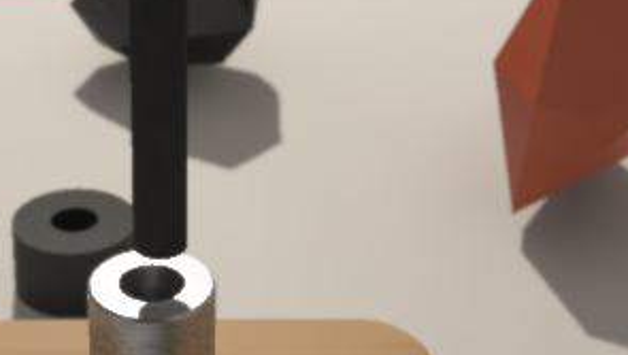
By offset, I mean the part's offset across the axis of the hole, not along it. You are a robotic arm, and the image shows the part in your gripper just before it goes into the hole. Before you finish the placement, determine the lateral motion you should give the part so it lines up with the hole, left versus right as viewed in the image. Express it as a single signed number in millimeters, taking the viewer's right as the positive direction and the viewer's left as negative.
-1.0 mm

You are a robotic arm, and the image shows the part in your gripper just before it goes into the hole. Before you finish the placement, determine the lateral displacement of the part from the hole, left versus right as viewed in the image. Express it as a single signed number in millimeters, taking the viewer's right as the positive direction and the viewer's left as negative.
+1.0 mm

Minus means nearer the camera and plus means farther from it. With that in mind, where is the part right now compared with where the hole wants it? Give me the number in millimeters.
-0.7 mm
